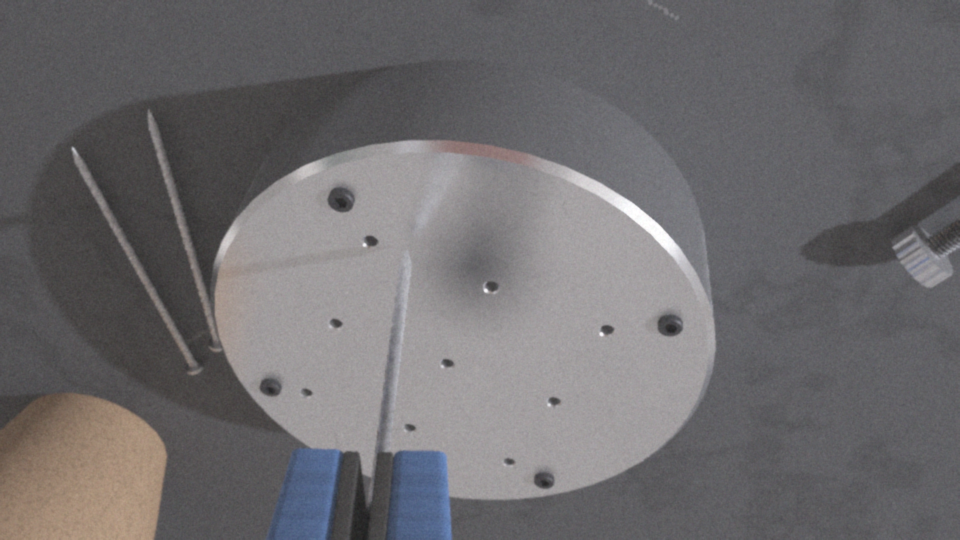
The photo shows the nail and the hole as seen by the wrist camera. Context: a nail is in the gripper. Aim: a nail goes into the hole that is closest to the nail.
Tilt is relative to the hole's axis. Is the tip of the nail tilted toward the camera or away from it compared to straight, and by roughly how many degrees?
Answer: Toward the camera, 4°
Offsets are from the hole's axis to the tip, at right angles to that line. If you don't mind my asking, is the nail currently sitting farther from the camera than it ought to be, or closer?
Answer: closer
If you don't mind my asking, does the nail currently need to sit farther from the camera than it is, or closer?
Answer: farther
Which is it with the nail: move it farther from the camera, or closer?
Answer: Move it farther from the camera, 2 mm.
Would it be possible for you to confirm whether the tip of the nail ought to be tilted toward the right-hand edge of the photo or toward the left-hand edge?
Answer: It ought to be tilted toward the right-hand edge.
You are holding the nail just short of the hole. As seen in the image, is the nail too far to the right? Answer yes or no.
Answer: Yes
